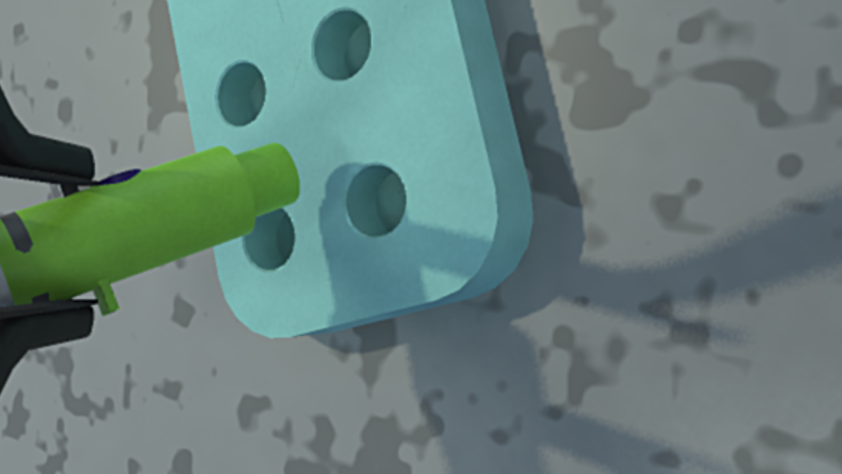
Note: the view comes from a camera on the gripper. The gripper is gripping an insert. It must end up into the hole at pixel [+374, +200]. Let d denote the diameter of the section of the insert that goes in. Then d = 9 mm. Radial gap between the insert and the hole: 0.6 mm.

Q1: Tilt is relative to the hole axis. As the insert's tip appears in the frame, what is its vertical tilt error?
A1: Tip tilted up

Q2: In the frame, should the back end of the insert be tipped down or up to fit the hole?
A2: up

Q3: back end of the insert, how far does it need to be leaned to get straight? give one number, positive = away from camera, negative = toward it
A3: -24°

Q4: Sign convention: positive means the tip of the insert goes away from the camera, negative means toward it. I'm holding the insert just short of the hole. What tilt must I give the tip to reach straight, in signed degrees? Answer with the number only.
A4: 24

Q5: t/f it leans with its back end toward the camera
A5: false

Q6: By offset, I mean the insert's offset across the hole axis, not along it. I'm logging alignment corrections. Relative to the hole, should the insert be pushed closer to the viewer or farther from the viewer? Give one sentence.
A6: It should be pushed closer to the viewer.

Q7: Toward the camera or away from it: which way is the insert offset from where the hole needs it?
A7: Away

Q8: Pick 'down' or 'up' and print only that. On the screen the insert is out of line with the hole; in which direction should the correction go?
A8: down

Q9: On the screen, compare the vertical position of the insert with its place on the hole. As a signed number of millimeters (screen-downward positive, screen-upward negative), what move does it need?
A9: +2.9 mm
